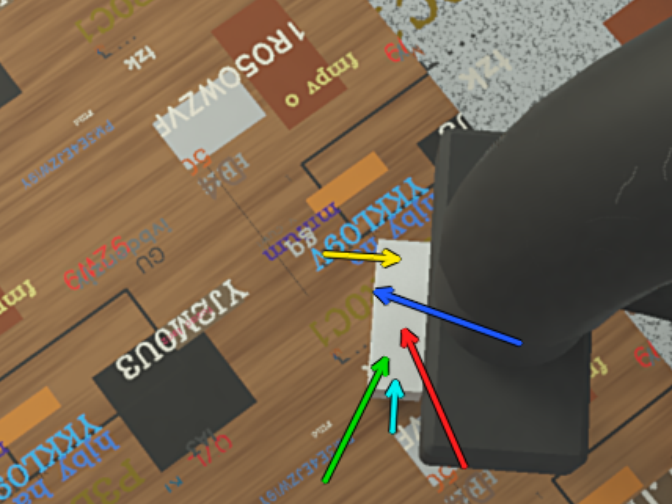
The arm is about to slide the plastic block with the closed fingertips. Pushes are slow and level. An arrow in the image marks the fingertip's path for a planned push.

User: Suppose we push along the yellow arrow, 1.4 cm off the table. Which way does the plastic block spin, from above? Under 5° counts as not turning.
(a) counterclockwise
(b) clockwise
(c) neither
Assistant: b
